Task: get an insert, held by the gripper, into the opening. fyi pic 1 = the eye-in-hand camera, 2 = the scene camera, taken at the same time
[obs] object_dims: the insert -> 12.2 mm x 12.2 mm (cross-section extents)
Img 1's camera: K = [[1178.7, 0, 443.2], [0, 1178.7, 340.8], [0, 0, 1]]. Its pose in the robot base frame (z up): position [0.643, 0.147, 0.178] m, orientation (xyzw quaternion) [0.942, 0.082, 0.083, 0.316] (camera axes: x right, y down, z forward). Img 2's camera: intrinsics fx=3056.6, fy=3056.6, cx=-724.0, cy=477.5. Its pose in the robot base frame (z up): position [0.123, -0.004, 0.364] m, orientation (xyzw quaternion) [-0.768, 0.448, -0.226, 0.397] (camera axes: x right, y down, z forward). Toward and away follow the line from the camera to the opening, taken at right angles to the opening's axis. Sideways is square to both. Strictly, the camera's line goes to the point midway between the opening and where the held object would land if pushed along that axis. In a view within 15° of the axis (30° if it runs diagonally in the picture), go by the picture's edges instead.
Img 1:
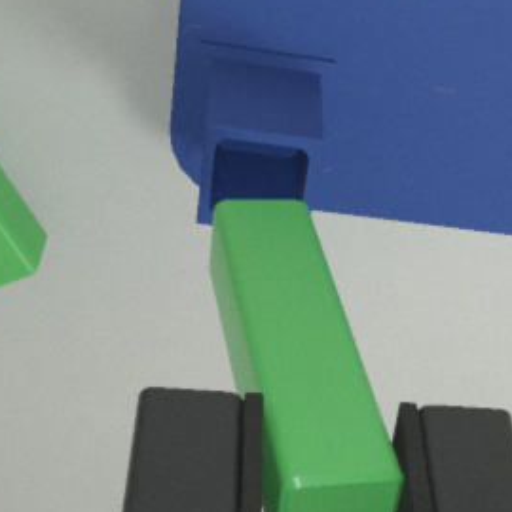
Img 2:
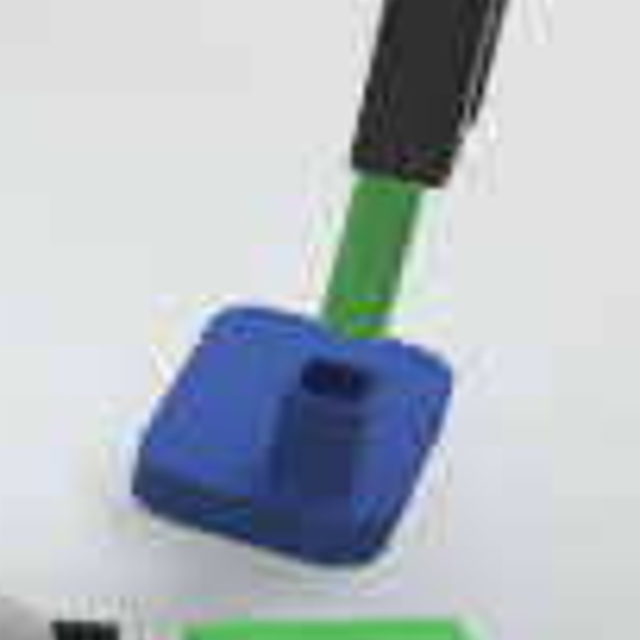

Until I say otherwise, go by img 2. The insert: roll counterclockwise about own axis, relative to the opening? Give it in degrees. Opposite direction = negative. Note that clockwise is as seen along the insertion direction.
+2
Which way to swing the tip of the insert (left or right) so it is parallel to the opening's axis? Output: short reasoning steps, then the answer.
Tip at (352, 328)
20 mm back along its center line: (378, 231)
If it were straight, that would be at (373, 238)
The difference has a component of 3.3 px right
At about 5.63 px/mm, that's 3.3 / 5.63 = 0.6 mm
Its tail end leans asin(0.6 / 20) = 2° that way, so its tip points left
Final answer: right
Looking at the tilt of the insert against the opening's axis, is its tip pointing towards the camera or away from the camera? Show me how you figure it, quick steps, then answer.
If it were straight, the insert would be seen about 59° from end-on
It's seen about 69° from end-on
Its tail end leans 69 - 59 = 10° away from the camera, so its tip points towards the camera
Final answer: towards
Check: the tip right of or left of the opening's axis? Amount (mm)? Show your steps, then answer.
Tip at (352, 328), opening at (335, 380)
Gap along the axis ≈ 12.3 mm
Pushed straight in, it lands at (340, 381)
Its miss has a component of 4.8 px right
Scale that way ≈ 5.46 px/mm
Offset = 4.8 / 5.46 = 0.9 mm
Final answer: 0.9 mm right
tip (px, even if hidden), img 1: (257, 237)
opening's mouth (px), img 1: (258, 184)
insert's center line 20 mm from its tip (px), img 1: (284, 331)
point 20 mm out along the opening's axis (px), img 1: (255, 264)
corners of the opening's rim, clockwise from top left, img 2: (310, 356), (376, 373), (360, 406), (293, 388)
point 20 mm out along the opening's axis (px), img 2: (356, 293)
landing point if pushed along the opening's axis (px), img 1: (259, 189)
